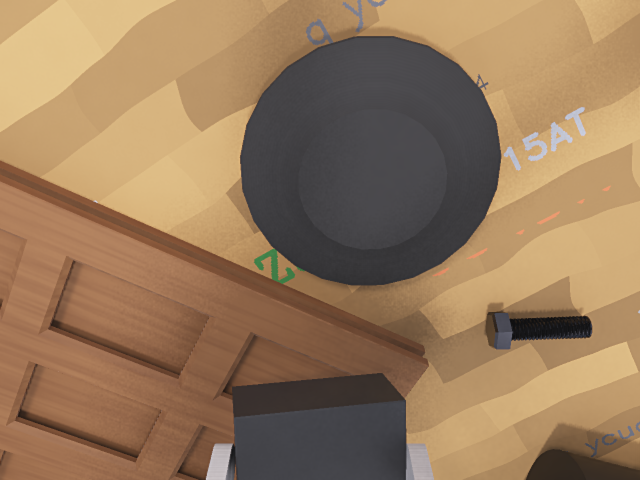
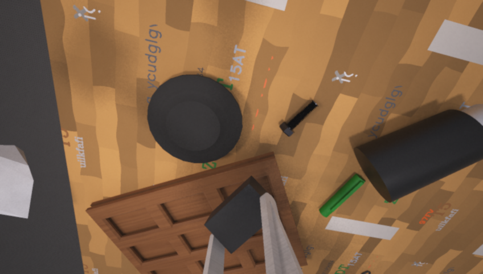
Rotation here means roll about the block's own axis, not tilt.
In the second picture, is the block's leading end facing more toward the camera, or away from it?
away

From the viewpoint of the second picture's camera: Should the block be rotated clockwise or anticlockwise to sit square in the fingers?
clockwise

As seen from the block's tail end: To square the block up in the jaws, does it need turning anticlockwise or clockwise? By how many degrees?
2° clockwise
